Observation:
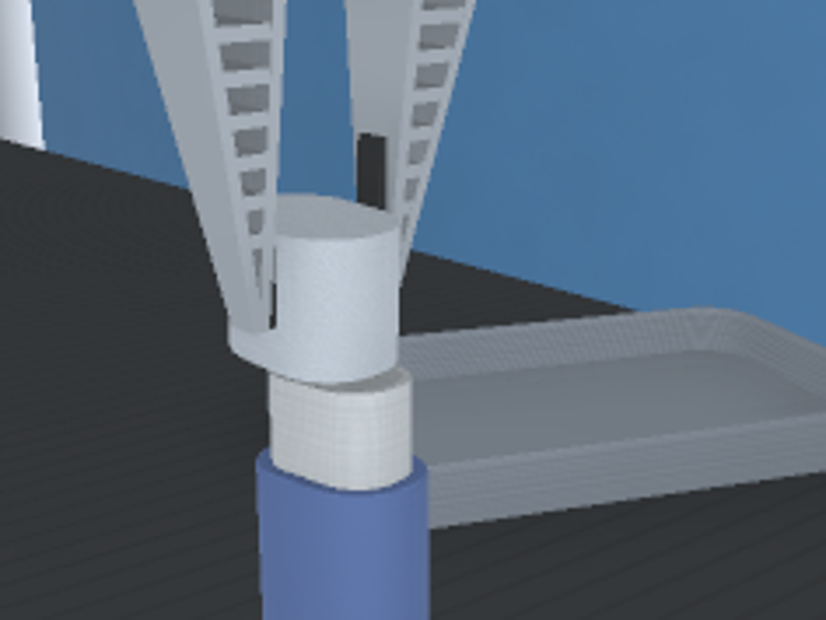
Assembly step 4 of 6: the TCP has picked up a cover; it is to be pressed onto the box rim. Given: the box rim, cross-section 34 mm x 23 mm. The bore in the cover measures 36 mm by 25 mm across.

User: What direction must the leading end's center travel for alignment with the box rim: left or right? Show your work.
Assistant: Leading end at x=313, y=351, box rim at x=339, y=371
Gap along the axis ≈ 3.1 mm
Pushed straight on, it lands at x=313, y=364
Its miss has a component of 25.4 px left
Scale that way ≈ 4.44 px/mm
Offset = 25.4 / 4.44 = 5.7 mm
Answer: Right
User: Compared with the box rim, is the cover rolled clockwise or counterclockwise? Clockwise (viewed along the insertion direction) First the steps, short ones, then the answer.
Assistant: Across its leading end, its midline runs from x=261, y=367 to x=361, y=336
Matched to the box rim, that would run from x=265, y=369 to x=357, y=335
So it's rolled about 6° clockwise
Answer: Clockwise
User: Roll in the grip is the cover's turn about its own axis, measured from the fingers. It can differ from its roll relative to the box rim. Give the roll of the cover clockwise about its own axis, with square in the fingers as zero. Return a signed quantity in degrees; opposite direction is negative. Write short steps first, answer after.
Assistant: Across its leading end, its midline runs from x=261, y=367 to x=361, y=336
Square in the fingers, that would run from x=261, y=367 to x=361, y=336
So it's rolled about 0°
Answer: 0
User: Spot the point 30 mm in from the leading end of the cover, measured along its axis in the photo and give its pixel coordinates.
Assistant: x=312, y=223
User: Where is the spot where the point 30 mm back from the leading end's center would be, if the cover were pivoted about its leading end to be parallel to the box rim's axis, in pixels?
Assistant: x=309, y=221
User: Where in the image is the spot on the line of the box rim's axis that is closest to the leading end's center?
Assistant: x=338, y=358
